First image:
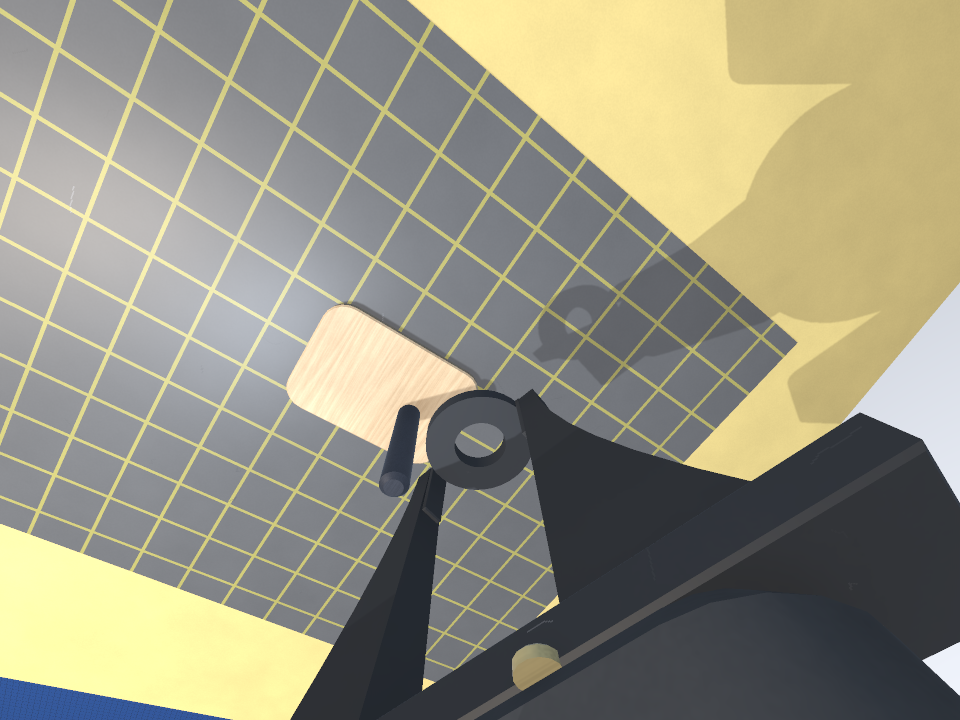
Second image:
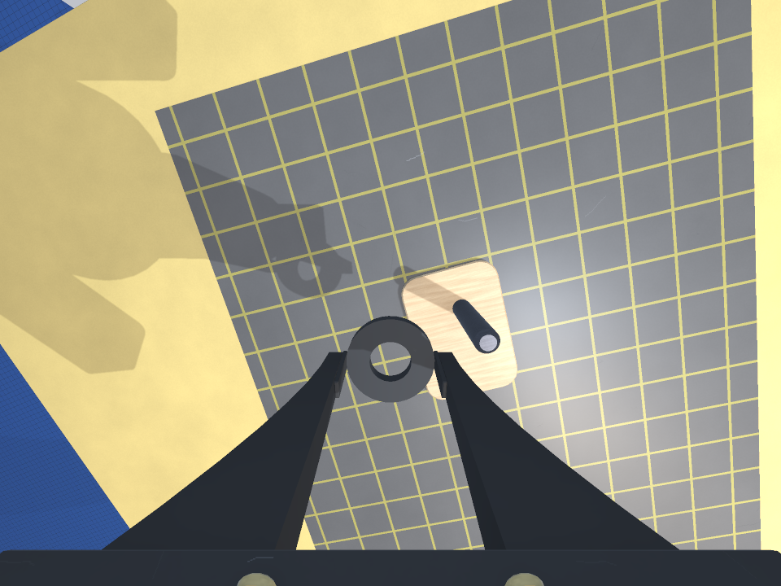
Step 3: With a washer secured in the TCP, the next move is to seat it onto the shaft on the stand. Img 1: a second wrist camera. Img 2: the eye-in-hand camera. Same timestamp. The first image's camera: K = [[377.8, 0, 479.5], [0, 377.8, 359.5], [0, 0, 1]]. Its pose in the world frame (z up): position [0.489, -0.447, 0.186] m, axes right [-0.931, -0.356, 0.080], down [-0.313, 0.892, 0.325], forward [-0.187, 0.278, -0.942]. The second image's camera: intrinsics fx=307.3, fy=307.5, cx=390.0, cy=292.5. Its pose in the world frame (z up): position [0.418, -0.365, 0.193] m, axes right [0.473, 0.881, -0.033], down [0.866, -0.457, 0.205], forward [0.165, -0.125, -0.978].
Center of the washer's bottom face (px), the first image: [479, 436]
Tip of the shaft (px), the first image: [393, 487]
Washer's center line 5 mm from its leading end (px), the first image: [480, 445]
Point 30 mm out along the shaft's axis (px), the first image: [379, 553]
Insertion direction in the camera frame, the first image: [-0.08, -0.33, 0.94]
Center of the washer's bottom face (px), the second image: [390, 356]
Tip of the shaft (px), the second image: [488, 343]
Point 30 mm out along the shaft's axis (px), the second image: [513, 375]
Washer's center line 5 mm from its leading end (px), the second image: [390, 361]
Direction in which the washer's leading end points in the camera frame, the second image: [0.01, -0.18, 0.98]
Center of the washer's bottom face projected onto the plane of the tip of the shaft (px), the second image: [391, 344]
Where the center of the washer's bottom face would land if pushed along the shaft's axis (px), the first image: [476, 416]
